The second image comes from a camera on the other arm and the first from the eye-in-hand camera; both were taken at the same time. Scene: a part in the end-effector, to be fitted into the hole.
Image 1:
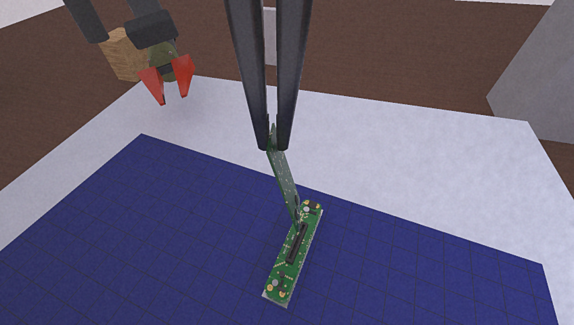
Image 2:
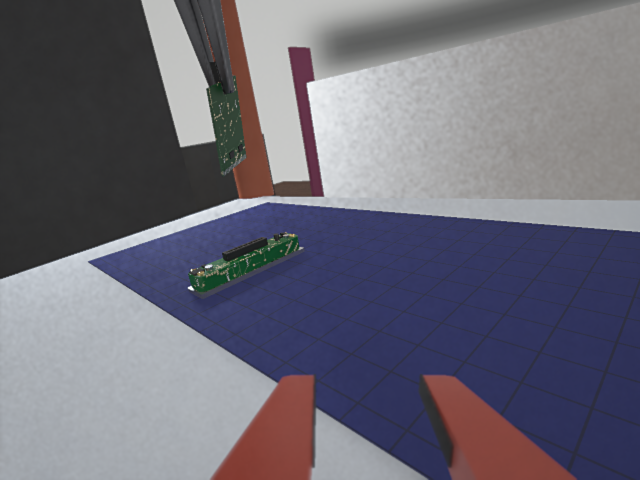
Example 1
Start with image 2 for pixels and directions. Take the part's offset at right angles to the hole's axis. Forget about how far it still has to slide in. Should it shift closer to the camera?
Yes
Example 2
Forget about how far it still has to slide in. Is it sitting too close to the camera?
No
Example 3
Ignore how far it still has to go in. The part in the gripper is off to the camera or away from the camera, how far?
Away from the camera, 8 mm.
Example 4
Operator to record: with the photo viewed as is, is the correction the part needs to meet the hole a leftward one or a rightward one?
Leftward
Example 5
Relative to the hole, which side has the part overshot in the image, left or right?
Right
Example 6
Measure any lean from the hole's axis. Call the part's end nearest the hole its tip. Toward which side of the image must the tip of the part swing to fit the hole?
Right
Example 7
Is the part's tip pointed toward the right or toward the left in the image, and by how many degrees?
Toward the left, 3°
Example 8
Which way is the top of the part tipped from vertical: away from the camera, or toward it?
toward
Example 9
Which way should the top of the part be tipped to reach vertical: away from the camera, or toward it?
away
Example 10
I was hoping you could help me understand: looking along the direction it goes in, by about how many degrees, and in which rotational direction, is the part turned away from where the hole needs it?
23° counterclockwise
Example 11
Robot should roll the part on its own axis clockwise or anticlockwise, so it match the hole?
clockwise
